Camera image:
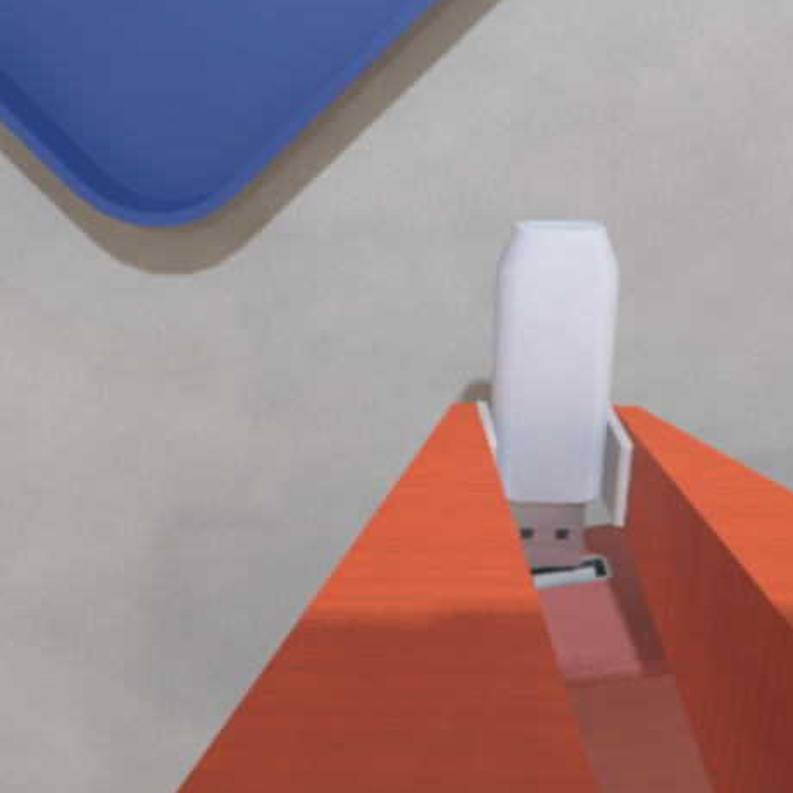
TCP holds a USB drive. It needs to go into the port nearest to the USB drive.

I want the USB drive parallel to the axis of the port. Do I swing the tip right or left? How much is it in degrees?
11 degrees right

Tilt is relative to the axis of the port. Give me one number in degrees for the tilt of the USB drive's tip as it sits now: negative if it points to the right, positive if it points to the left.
+11°

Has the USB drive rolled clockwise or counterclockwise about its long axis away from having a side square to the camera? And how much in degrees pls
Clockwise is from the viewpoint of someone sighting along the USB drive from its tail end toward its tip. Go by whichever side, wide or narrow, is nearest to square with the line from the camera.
11 degrees counterclockwise

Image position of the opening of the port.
[563, 572]

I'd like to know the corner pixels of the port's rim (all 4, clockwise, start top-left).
[521, 570], [600, 557], [607, 575], [526, 588]

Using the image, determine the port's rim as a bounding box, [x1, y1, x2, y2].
[521, 557, 607, 588]

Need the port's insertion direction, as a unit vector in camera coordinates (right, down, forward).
[0.20, 0.95, 0.23]

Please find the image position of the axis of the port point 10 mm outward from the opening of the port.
[554, 515]

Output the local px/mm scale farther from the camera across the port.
3.7

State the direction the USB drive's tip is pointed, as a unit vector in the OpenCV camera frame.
[0.00, 0.96, 0.28]

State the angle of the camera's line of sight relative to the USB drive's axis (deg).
57

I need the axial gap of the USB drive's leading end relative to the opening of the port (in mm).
3

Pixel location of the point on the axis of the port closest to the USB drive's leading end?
[560, 554]

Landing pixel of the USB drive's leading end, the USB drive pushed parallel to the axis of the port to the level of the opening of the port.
[543, 577]
